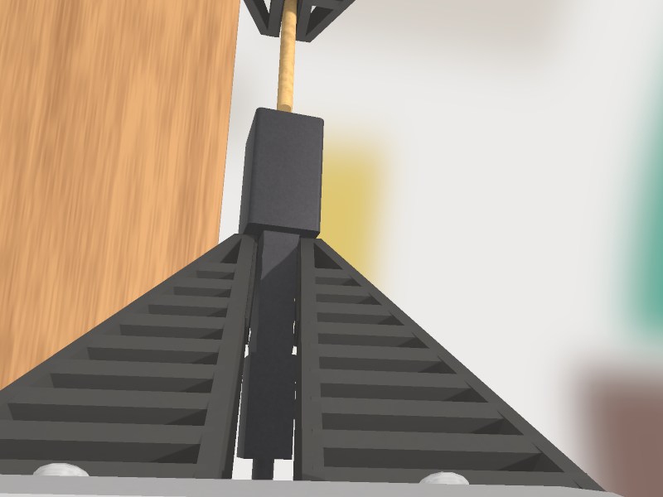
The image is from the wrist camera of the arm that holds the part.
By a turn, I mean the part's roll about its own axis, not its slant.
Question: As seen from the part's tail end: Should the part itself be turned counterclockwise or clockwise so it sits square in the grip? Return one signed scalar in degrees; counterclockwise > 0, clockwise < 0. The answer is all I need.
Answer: 11
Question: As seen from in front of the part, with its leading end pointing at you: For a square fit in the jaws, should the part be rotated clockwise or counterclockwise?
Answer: Clockwise
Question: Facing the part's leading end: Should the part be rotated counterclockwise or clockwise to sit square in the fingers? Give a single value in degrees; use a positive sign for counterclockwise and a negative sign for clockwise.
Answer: -11
